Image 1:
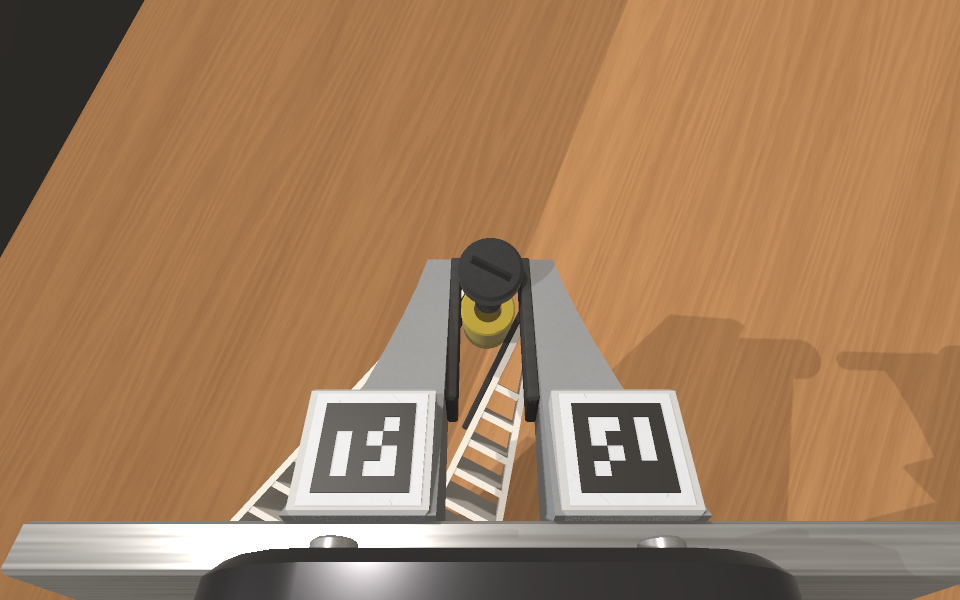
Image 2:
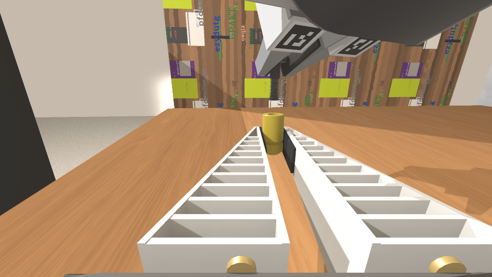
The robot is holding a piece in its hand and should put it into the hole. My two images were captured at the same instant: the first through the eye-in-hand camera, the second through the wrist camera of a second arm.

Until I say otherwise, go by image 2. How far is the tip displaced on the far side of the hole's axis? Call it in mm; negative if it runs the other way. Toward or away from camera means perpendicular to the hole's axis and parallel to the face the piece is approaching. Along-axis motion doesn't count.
0
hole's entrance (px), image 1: [487, 308]
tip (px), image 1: [488, 300]
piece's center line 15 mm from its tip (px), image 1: [489, 283]
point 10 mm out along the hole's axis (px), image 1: [488, 298]
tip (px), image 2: [274, 100]
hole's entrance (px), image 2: [273, 114]
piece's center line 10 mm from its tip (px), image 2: [274, 82]
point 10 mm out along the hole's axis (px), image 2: [274, 96]
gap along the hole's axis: 8 mm
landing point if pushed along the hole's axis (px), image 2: [273, 114]
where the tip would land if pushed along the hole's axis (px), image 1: [487, 308]
